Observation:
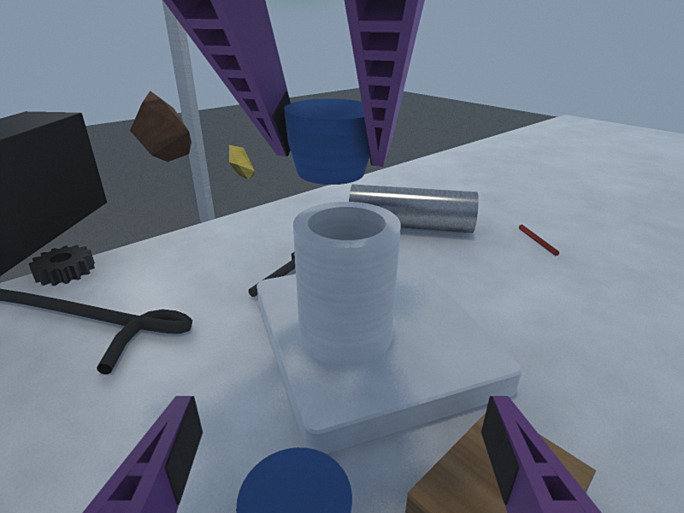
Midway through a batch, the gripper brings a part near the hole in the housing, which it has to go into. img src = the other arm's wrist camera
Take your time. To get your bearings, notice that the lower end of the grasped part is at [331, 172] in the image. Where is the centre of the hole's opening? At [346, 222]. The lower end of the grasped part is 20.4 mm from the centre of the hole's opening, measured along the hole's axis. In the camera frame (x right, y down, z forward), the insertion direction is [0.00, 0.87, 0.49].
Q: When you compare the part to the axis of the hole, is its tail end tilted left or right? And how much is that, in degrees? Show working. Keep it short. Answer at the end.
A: Leading end at [331, 172]
20 mm back along its center line: [331, 118]
If it were straight, that would be at [330, 117]
The difference has a component of 0.8 px right
At about 2.84 px/mm, that's 0.8 / 2.84 = 0.3 mm
Its tail end leans asin(0.3 / 20) = 1° that way, so its leading end points left
=> Right, 1°
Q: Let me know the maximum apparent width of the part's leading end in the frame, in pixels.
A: 66 px
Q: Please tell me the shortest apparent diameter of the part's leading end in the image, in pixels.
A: 23 px
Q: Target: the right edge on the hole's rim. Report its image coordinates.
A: [385, 222]
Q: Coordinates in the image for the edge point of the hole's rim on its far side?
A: [346, 206]
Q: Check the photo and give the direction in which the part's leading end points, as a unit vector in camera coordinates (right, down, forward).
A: [-0.02, 0.86, 0.51]
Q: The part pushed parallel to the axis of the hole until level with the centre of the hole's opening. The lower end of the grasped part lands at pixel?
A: [331, 221]
